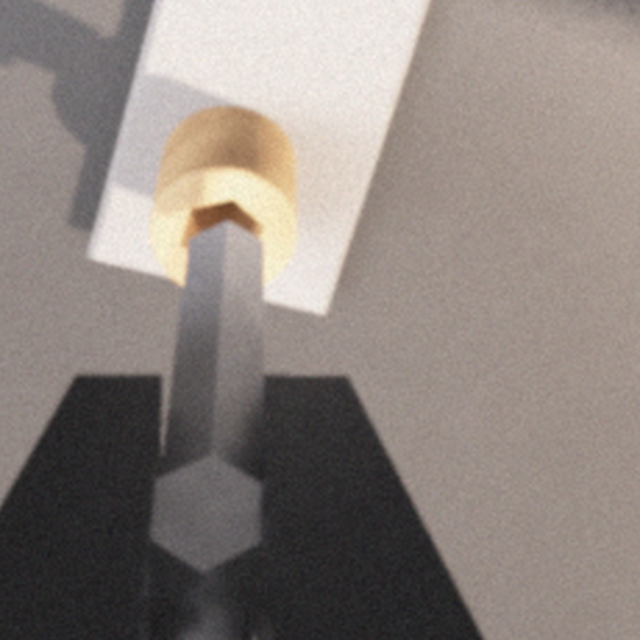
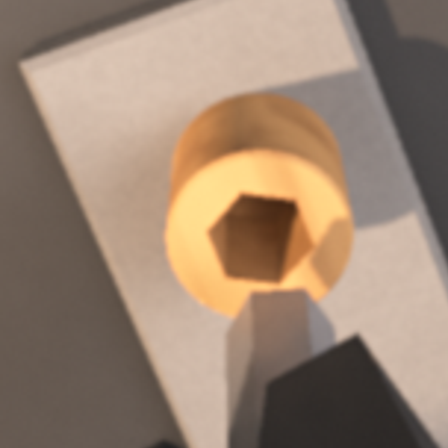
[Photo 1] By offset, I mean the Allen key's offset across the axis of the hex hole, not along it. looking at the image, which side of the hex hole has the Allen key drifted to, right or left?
right
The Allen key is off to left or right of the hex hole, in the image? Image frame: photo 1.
Right
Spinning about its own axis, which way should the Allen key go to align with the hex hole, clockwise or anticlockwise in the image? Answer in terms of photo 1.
It should go clockwise.
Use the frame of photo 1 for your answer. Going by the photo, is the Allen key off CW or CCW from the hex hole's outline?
It's off 12° CCW.
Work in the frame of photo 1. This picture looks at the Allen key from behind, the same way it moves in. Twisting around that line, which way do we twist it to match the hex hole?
Clockwise.
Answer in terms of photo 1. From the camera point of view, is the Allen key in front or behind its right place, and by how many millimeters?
In front, 4 mm
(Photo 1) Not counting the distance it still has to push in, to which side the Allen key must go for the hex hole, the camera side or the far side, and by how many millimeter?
To the far side, 4 mm.
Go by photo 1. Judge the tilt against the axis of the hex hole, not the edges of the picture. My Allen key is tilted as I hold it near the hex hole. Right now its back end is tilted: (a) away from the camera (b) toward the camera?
b
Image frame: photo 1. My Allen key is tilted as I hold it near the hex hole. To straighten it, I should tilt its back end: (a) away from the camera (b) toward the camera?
a
